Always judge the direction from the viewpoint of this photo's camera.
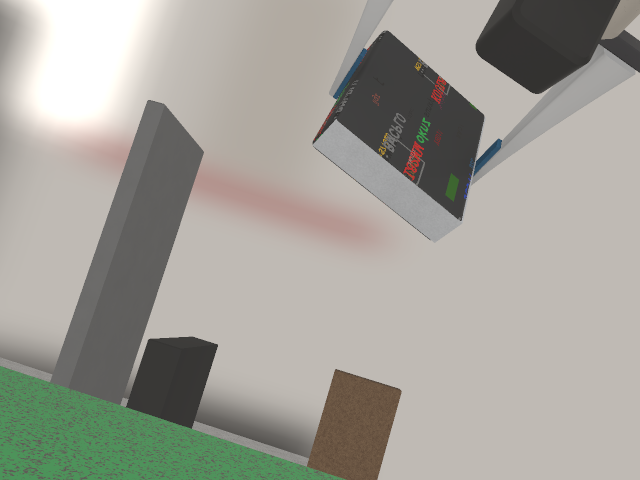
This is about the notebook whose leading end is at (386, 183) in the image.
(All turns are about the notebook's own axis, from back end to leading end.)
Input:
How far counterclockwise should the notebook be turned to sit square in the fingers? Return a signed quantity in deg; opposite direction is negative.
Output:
7
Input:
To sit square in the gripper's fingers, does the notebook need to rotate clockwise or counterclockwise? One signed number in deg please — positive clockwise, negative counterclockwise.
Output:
-7
